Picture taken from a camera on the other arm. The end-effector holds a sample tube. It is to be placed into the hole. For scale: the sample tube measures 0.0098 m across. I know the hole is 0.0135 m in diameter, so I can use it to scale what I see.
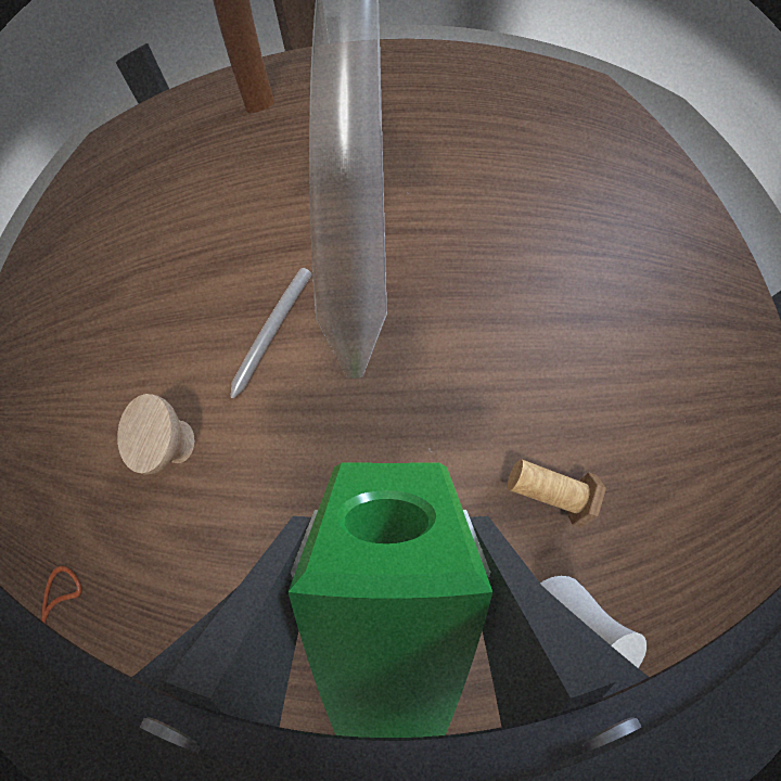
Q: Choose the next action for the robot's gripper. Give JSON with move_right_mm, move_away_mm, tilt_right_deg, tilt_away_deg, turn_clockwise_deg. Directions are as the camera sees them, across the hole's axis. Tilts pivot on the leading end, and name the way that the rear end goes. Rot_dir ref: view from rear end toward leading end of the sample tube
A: {"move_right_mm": 4.4, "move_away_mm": -2.2, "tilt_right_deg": 2, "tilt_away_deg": 10, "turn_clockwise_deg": 0}
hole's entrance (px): (386, 513)
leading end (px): (354, 375)
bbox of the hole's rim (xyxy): [344, 493, 428, 538]
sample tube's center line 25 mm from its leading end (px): (346, 198)
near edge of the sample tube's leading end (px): (354, 378)
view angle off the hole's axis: 57°
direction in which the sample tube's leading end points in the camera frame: [0.03, 0.93, 0.37]
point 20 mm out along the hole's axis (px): (385, 390)
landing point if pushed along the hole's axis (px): (359, 507)
